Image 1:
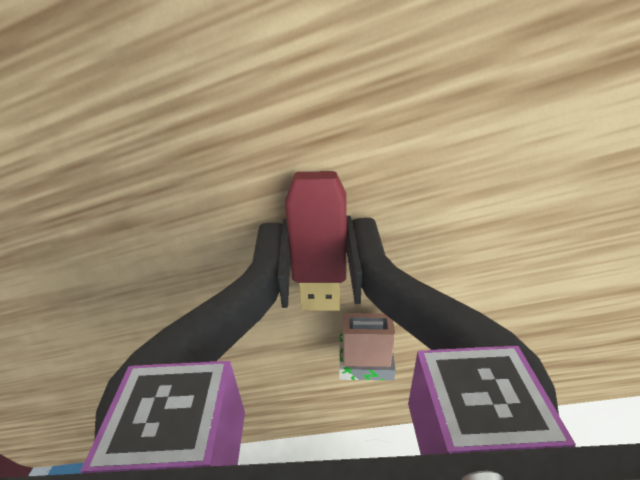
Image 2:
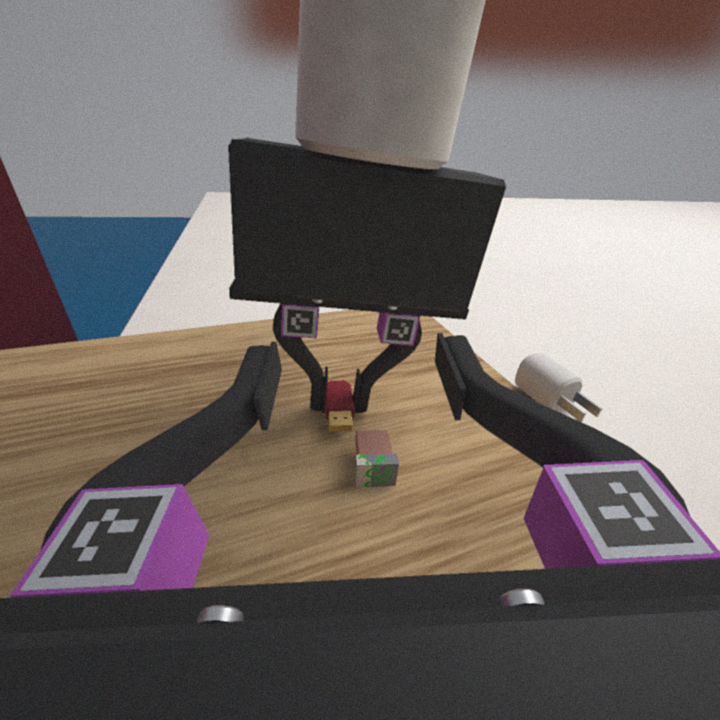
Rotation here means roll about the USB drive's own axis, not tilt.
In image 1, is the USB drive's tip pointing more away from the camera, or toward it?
Away

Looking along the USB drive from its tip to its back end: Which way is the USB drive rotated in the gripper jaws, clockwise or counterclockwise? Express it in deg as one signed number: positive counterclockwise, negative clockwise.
+5
